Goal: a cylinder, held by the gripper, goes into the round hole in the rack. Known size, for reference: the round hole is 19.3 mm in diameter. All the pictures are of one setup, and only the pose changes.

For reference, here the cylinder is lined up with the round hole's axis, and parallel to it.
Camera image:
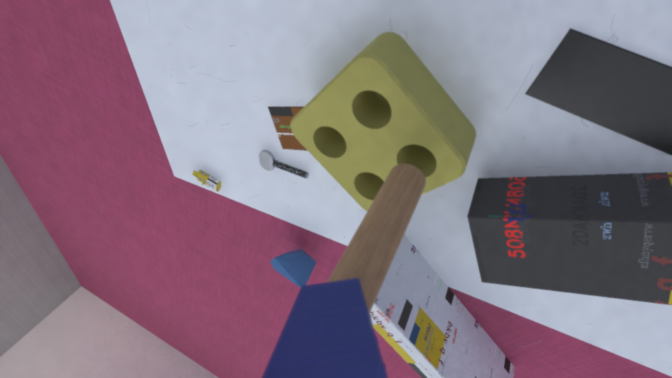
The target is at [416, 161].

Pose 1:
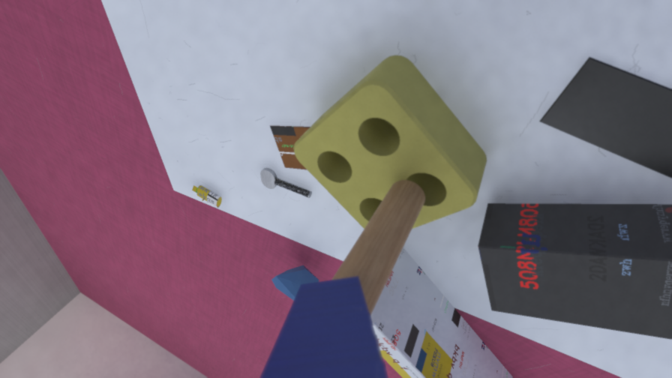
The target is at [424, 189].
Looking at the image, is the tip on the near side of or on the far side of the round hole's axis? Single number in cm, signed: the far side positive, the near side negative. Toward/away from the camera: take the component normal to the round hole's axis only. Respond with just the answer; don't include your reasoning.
+0.5
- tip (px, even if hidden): [408, 193]
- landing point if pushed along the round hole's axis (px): [408, 192]
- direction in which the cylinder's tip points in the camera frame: [0.44, -0.52, 0.73]
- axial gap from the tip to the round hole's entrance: 0.1 cm

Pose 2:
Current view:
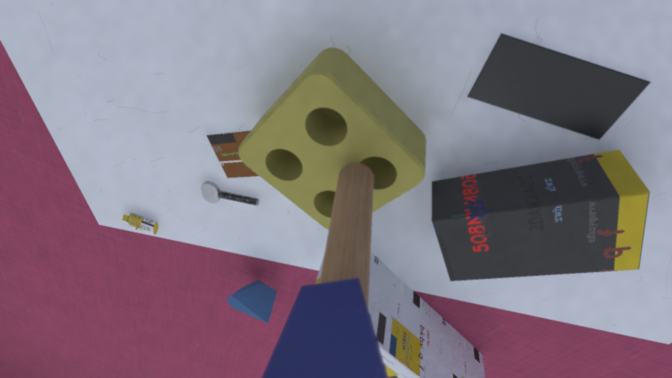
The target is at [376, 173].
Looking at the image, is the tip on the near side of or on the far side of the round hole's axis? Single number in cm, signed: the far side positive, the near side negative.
+0.3
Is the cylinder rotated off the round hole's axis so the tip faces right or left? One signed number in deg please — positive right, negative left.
-5
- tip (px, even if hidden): [356, 175]
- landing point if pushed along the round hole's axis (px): [356, 173]
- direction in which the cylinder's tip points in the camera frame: [0.11, -0.62, 0.78]
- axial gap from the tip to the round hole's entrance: 0.2 cm

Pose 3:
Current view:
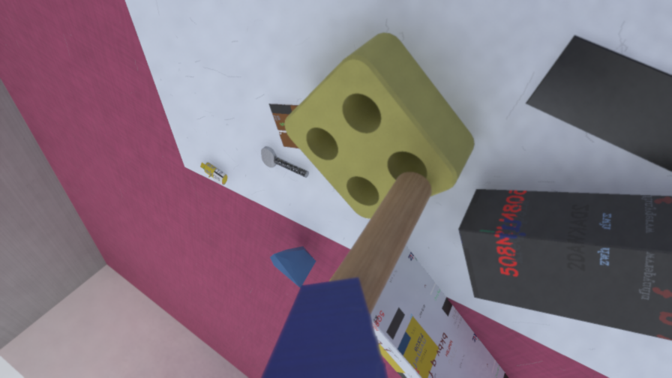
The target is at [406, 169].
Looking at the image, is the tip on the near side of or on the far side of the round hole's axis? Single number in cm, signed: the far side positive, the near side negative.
+0.4
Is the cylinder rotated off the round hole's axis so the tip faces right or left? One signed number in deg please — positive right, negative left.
-1
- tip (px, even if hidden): [414, 185]
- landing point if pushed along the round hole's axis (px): [416, 182]
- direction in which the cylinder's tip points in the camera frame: [0.47, -0.56, 0.68]
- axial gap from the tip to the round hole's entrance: 0.3 cm

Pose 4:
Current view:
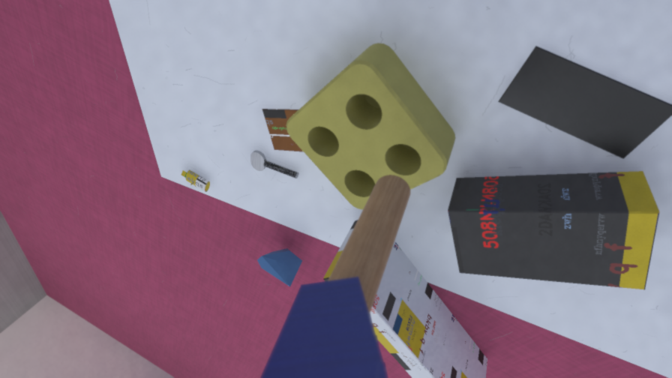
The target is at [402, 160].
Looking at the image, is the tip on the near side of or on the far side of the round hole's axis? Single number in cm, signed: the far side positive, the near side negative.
-0.1
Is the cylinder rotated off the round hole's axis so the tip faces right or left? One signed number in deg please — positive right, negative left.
-2
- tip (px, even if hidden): [393, 188]
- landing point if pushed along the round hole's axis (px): [406, 160]
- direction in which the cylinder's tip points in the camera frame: [0.35, -0.55, 0.76]
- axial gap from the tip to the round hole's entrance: 2.5 cm

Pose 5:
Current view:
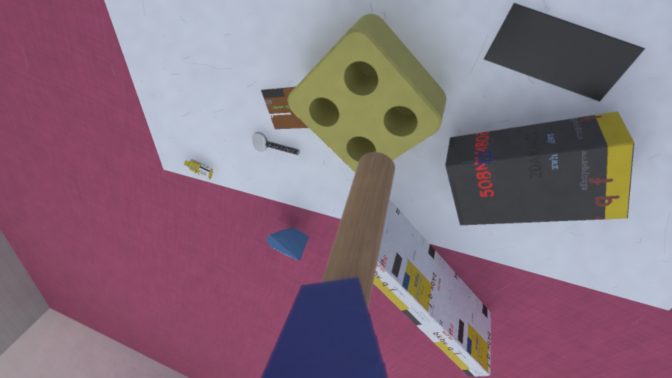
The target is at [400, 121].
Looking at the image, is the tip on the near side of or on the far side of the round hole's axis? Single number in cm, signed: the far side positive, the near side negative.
-0.4
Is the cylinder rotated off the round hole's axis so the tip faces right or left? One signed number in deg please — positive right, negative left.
-5
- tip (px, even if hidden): [377, 164]
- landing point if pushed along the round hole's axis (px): [398, 113]
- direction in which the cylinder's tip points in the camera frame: [0.24, -0.68, 0.69]
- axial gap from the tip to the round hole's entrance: 5.0 cm

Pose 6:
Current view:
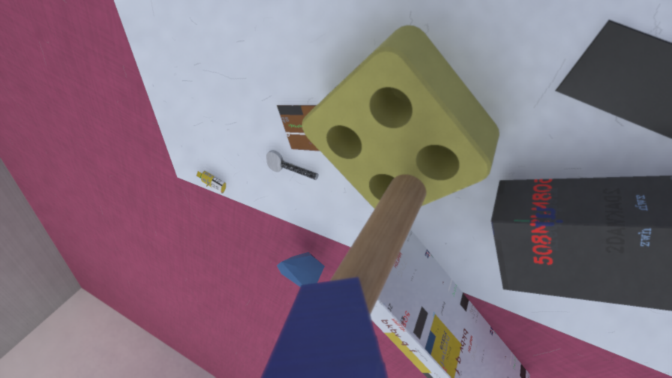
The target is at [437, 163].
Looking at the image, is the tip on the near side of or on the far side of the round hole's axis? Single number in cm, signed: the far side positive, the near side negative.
+1.3
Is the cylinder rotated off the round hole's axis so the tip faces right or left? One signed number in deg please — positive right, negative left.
+2
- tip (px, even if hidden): [409, 187]
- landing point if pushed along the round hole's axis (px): [414, 177]
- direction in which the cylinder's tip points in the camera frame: [0.44, -0.55, 0.71]
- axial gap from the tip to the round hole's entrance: 0.8 cm

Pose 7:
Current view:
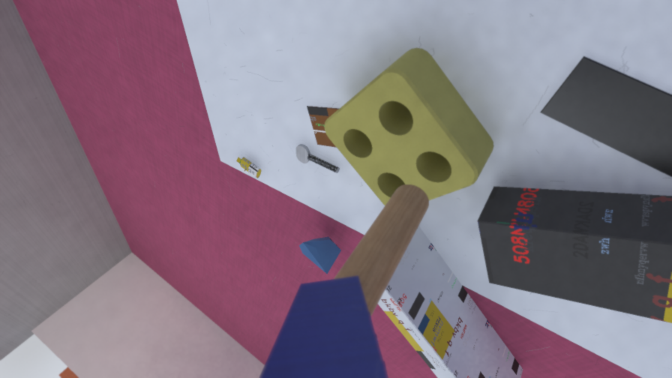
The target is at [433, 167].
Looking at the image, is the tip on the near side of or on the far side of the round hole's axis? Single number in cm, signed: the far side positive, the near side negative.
-0.2
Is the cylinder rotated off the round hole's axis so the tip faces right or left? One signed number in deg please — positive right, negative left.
-2
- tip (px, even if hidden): [412, 198]
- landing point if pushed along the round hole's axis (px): [435, 164]
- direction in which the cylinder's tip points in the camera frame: [0.47, -0.49, 0.74]
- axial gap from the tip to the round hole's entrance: 2.9 cm
